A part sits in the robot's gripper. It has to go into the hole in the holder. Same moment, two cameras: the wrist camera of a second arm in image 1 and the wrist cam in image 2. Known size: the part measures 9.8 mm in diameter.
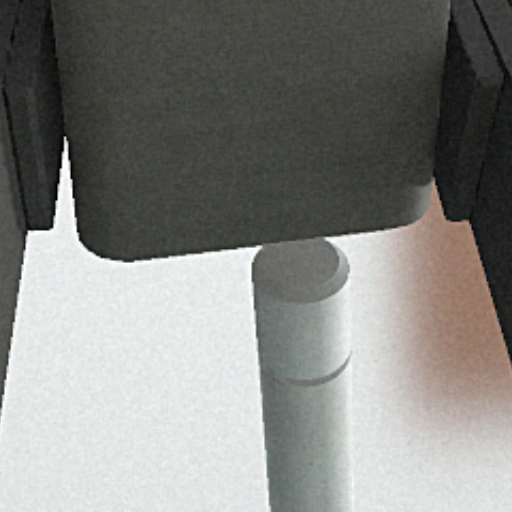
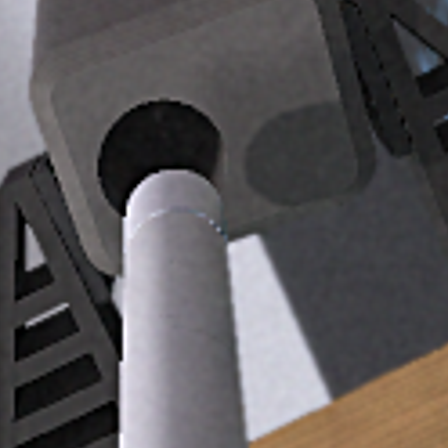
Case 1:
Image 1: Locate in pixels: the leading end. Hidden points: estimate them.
(299, 259)
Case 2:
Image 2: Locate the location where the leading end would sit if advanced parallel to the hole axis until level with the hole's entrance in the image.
(170, 188)
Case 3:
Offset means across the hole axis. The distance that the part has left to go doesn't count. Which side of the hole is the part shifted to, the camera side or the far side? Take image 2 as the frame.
The far side, 2 mm.
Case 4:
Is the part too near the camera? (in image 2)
No
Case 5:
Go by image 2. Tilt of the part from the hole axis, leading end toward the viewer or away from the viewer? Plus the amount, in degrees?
Toward, 2.2°
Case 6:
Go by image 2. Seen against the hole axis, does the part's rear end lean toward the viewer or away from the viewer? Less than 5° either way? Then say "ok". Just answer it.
ok
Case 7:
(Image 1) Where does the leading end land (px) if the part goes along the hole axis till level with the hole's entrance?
(301, 194)
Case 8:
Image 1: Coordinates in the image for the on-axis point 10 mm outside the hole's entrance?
(294, 256)
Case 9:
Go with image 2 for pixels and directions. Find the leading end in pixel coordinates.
(174, 214)
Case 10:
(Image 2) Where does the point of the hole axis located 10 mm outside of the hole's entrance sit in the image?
(167, 197)
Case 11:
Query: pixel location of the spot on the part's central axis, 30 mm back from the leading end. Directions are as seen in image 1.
(309, 465)
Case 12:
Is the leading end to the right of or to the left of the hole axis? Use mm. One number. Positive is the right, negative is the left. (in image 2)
0
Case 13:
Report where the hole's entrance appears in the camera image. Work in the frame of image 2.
(162, 166)
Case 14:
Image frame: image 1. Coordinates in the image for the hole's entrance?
(296, 178)
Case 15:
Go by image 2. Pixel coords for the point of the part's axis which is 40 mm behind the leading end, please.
(182, 400)
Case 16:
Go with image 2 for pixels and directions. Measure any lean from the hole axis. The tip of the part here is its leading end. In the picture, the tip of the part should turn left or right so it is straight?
left
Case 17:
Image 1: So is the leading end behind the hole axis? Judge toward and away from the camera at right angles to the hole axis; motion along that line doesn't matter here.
No
